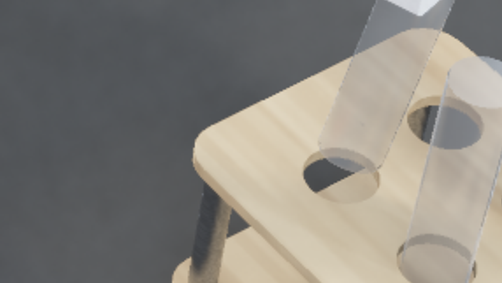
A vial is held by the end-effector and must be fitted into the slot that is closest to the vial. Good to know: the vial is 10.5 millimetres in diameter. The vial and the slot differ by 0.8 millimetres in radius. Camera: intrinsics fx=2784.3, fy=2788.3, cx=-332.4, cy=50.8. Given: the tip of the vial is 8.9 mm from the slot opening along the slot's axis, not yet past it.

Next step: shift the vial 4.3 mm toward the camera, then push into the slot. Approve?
Not yet. That move goes the wrong way. Swing the vial's top 9° left and 18° toward the camera, pivoting on its tip. Shift the vial 4.3 mm away from the camera. Then slide it straight in.
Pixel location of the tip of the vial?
(348, 156)
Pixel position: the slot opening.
(341, 175)
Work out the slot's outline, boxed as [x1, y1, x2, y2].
[302, 147, 380, 203]
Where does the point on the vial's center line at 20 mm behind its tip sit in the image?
(395, 47)
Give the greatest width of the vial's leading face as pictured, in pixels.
63 px
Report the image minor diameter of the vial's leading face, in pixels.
27 px
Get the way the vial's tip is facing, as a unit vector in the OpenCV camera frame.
[-0.23, 0.84, 0.48]
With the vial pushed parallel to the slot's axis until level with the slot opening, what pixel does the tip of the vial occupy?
(339, 195)
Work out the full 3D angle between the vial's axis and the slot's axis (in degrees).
20°
